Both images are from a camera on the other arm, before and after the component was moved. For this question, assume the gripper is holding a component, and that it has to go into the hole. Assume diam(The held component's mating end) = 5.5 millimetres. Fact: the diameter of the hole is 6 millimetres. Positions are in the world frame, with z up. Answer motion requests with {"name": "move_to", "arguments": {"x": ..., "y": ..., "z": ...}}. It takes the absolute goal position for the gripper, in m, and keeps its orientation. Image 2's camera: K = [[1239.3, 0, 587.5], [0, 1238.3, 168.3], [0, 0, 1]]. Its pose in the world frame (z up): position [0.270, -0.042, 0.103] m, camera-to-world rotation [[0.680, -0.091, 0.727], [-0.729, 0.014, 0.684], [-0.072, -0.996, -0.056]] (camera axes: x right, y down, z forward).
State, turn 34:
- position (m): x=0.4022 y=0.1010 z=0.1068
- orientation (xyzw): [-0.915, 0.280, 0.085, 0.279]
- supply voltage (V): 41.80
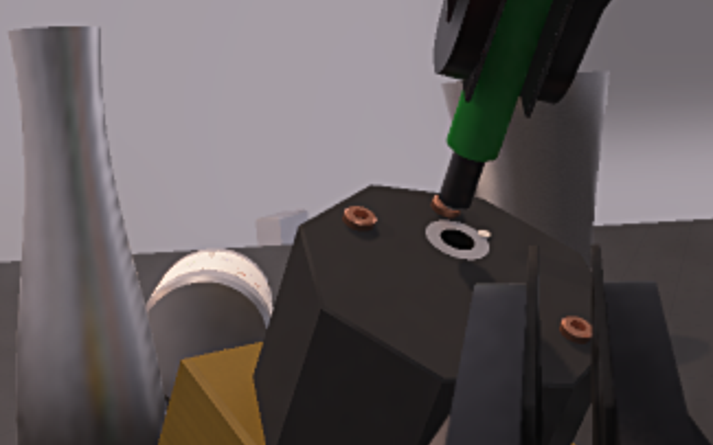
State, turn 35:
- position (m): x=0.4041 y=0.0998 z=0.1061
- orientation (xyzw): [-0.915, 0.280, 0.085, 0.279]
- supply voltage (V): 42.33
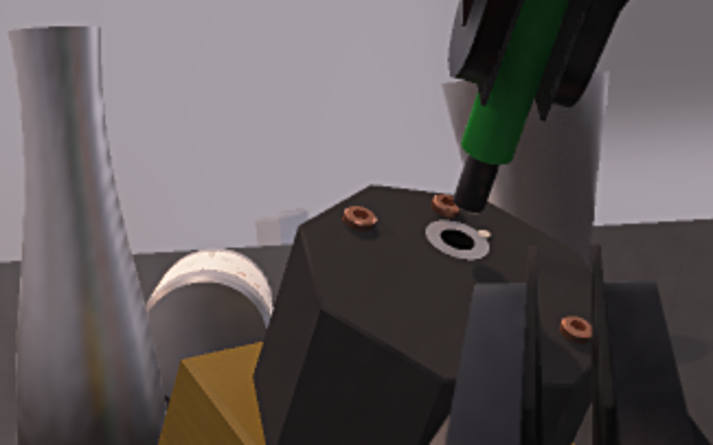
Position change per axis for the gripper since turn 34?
x=0.0019 y=-0.0012 z=-0.0007
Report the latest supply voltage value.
42.33 V
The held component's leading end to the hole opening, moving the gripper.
{"name": "move_to", "arguments": {"x": 0.4033, "y": 0.1020, "z": 0.1008}}
